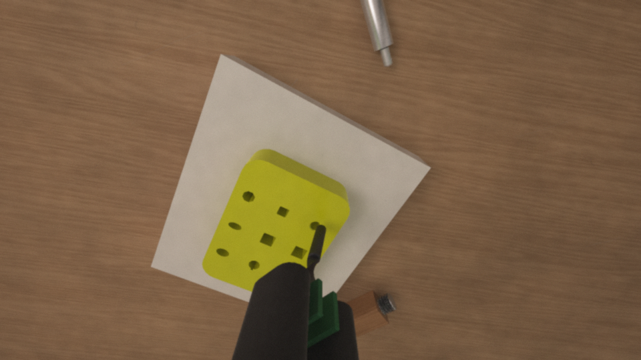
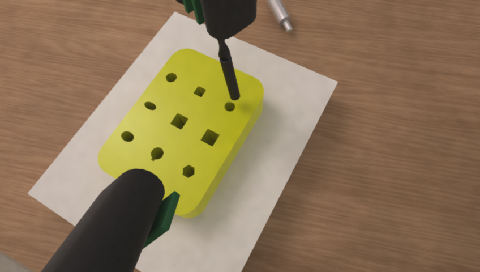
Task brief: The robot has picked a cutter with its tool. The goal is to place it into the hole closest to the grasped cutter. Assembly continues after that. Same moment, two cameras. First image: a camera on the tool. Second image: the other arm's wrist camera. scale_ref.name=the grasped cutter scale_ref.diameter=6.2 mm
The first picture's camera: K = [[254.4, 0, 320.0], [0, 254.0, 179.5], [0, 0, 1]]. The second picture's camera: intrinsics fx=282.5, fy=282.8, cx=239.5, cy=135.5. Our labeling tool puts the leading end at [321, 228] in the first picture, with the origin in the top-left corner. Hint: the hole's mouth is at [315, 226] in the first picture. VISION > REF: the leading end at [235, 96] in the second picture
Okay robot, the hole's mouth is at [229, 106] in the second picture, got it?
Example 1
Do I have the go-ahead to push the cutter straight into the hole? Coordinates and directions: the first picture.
No. Swing the cutter's tail end 6 degrees right and 8 degrees farther from the camera, pivoting on its leading end. Move the cutter 4 mm left and 3 mm farther from the camera. Then slide it straight in.

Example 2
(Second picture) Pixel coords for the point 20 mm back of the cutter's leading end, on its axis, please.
[229, 74]

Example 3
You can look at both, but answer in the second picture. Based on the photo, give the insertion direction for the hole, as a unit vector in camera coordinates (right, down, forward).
[0.04, 0.36, 0.93]

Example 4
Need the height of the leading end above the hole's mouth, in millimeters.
7

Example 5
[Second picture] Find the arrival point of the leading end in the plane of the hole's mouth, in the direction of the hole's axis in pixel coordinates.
[236, 102]

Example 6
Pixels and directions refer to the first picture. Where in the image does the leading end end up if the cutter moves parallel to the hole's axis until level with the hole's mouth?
[321, 222]

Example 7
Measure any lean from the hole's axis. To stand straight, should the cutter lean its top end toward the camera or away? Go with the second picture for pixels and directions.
toward

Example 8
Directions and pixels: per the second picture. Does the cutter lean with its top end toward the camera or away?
away

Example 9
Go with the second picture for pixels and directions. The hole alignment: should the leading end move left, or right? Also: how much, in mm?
4 mm left
